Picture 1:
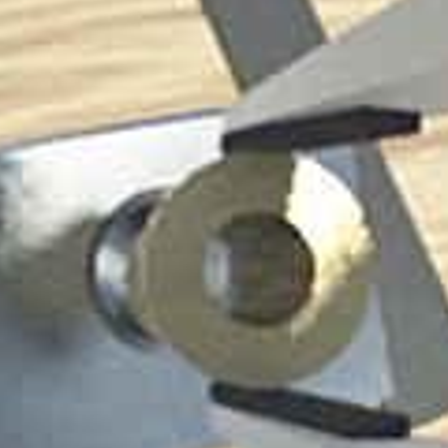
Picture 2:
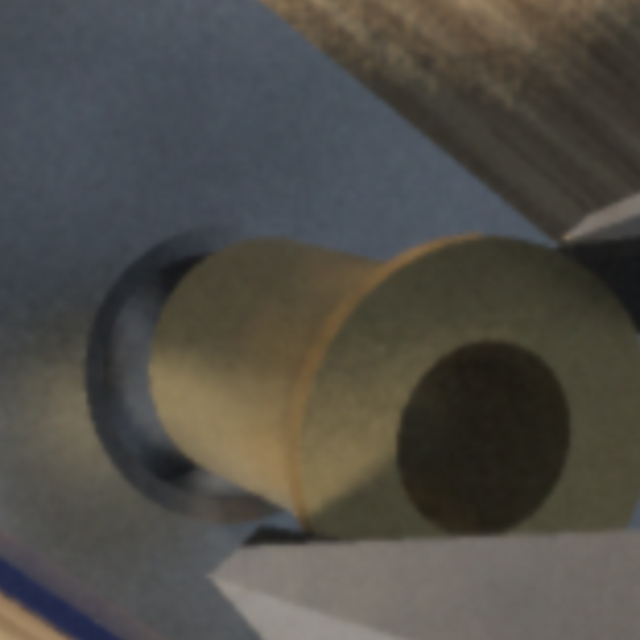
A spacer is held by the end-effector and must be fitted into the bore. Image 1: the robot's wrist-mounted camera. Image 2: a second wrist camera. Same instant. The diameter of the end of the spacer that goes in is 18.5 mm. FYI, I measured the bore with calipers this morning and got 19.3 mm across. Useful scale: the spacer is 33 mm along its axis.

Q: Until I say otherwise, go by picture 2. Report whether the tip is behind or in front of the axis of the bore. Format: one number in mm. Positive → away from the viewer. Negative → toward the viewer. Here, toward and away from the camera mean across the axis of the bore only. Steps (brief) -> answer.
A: Picture 2: tip at (266, 360), bore at (231, 374)
Picture 1: tip at (194, 278), bore at (168, 271)
Let g be the gap along the axis, d the offset away from picture 2's camera, and s the offset downward in picture 2
s ≈ -1.0 mm
In picture 2 it looks 2.6 mm out along the axis: 0.32 g + 0.95 d + 0.01 s = 2.6
In picture 1 it looks 3.3 mm out along the axis: 0.36 g - 0.58 d - 0.73 s = 3.3
Solving: g = 7.5 mm, d = 0.2 mm
=> +0.2

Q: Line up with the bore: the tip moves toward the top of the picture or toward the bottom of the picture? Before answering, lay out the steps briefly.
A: Tip at (266, 360), bore at (231, 374)
Gap along the axis ≈ 7.7 mm
Pushed straight in, it lands at (232, 361)
Its miss has a component of 12.3 px toward the top of the picture
Scale that way ≈ 12.83 px/mm
Offset = 12.3 / 12.83 = 1.0 mm
=> down

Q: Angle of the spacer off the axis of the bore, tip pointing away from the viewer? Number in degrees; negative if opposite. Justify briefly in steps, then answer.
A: Tip at (266, 360)
30 mm back along its center line: (460, 430)
If it were straight, that would be at (429, 354)
The difference has a component of 31.3 px away from the viewer
At about 14.59 px/mm, that's 31.3 / 14.59 = 2.1 mm
Its tail end leans asin(2.1 / 30) = 4° that way, so its tip points toward the viewer
=> -4

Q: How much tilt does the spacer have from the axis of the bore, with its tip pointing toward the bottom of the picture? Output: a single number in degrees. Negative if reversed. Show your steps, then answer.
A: Tip at (266, 360)
30 mm back along its center line: (460, 430)
If it were straight, that would be at (429, 354)
The difference has a component of 77.0 px toward the bottom of the picture
At about 16.01 px/mm, that's 77.0 / 16.01 = 4.8 mm
Its tail end leans asin(4.8 / 30) = 9° that way, so its tip points toward the top of the picture
=> -9
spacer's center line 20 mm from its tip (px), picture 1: (231, 273)
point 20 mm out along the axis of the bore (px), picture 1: (227, 274)
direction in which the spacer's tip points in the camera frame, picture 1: [-0.26, 0.07, 0.96]
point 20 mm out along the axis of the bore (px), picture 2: (324, 372)
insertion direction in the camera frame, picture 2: [-0.42, 0.02, 0.91]
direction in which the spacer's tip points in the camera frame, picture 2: [-0.48, -0.14, 0.86]
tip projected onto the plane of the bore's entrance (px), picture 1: (172, 277)

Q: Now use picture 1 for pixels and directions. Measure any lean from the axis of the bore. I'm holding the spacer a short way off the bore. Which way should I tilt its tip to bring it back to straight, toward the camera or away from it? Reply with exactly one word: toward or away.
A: toward

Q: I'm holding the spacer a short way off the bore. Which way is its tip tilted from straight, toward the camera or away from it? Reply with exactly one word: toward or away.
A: away
